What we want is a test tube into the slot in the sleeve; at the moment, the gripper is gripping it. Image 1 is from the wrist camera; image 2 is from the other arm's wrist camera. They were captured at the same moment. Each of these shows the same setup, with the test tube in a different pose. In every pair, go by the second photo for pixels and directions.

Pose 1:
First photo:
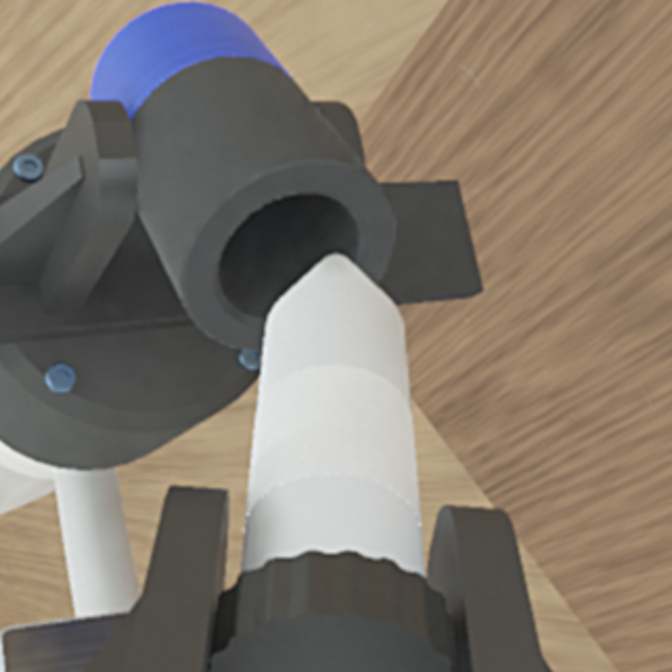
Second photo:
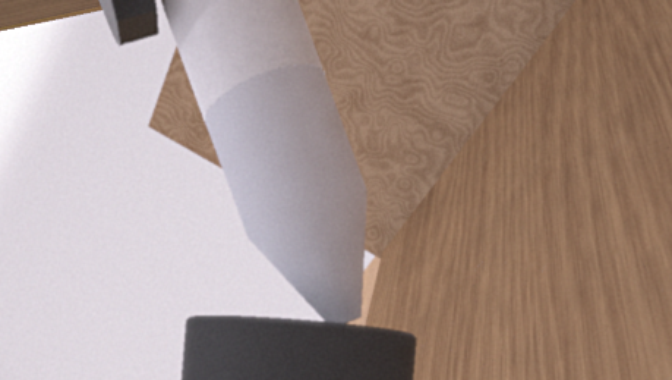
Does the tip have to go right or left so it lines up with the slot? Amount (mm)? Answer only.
5.4 mm left

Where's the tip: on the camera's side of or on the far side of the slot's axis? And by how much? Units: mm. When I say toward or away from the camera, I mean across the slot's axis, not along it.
0.0 mm
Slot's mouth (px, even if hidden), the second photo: (300, 327)
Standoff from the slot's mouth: 0.9 mm

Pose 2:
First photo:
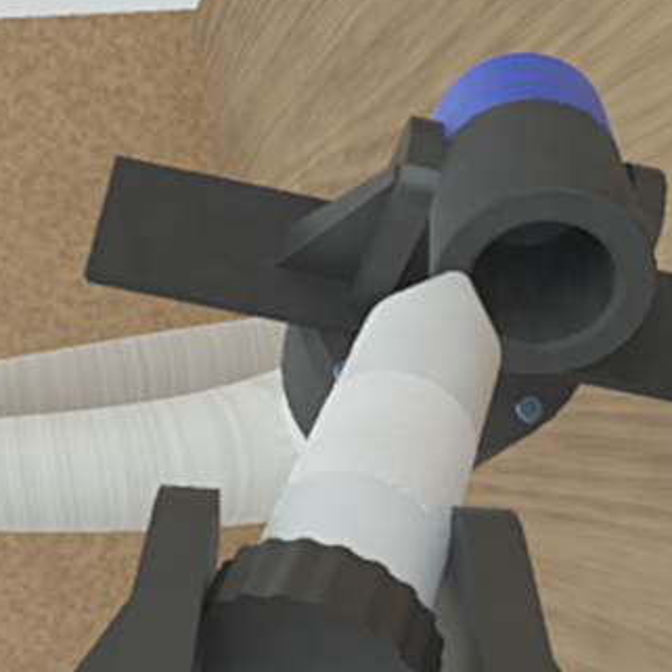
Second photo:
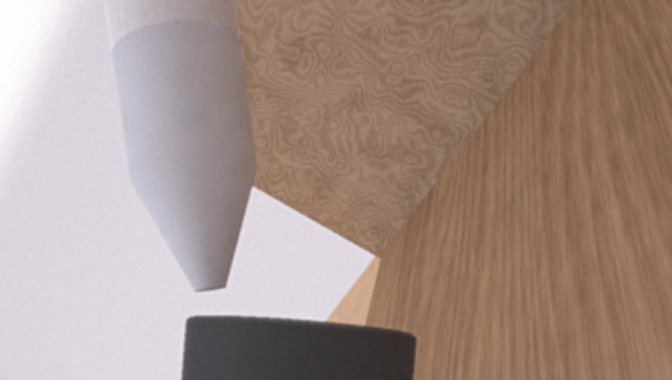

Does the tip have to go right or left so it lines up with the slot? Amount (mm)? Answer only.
11.1 mm right
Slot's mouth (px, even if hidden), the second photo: (300, 327)
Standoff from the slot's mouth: 3.6 mm

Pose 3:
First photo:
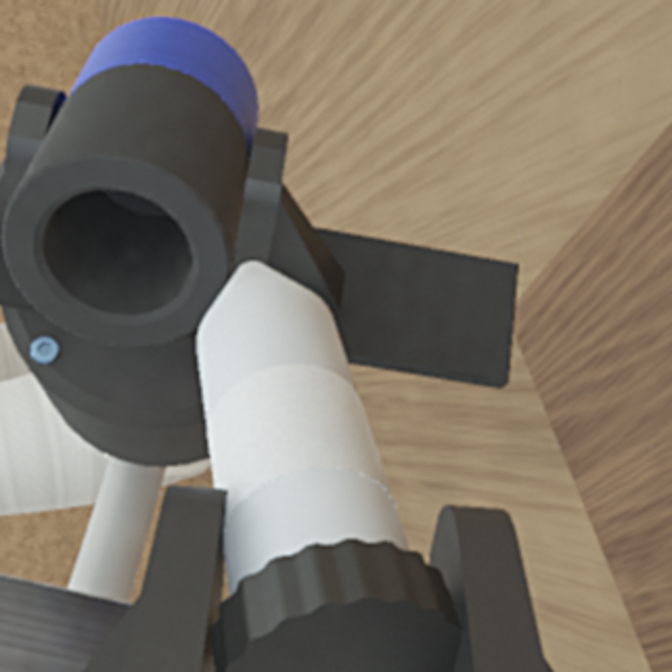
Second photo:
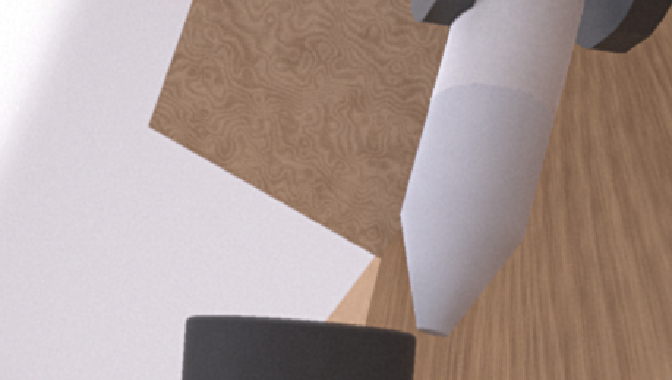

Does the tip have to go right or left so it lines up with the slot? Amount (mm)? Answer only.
15.8 mm left

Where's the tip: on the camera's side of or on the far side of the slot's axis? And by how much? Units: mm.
4.1 mm to the far side
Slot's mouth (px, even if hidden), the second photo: (300, 327)
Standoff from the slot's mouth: 0.7 mm

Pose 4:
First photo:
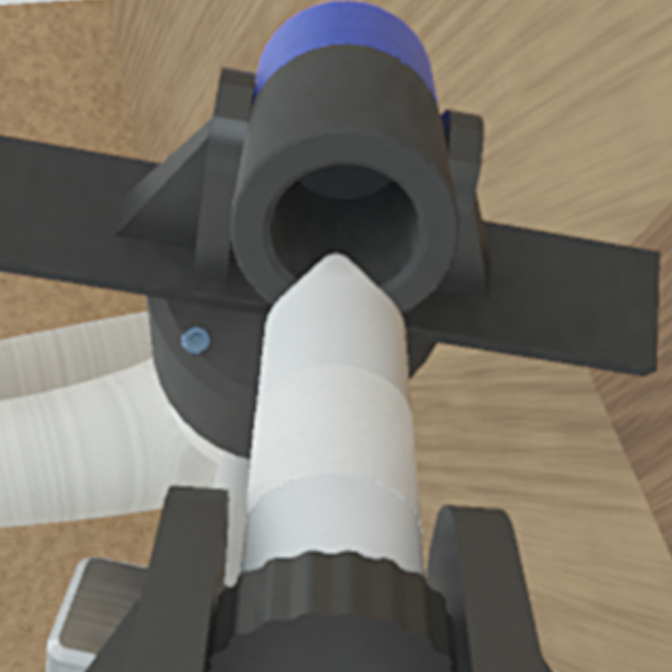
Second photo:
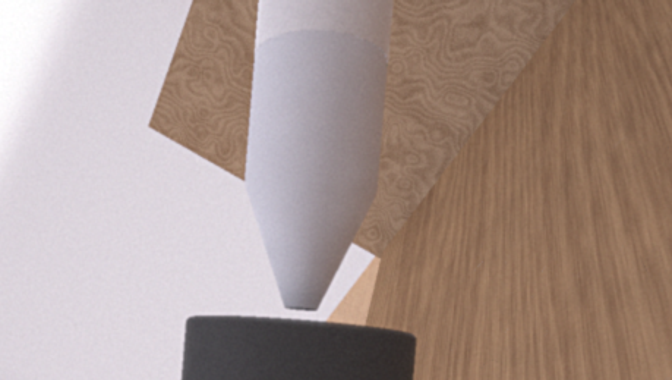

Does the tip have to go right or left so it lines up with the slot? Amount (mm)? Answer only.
0.1 mm right

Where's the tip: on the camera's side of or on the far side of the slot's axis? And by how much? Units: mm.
3.5 mm to the camera's side
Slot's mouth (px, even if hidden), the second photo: (300, 327)
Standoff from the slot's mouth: 1.9 mm

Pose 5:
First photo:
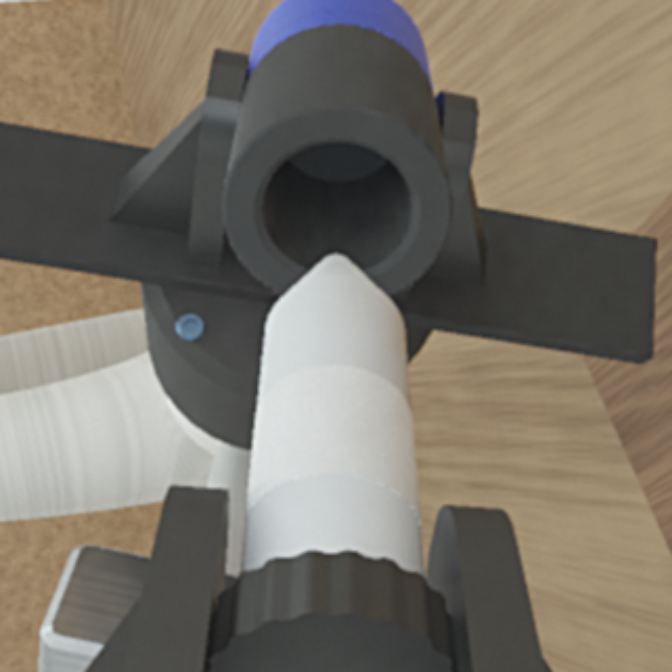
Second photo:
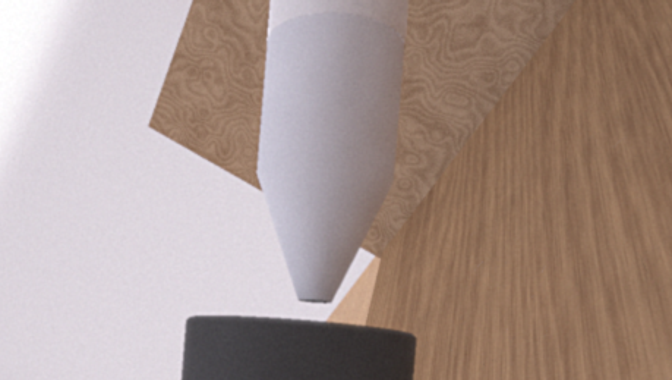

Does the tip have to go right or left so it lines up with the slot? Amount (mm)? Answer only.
1.4 mm left

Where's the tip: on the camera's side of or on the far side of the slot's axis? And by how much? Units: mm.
5.6 mm to the camera's side
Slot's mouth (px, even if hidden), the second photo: (300, 327)
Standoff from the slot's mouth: 2.7 mm
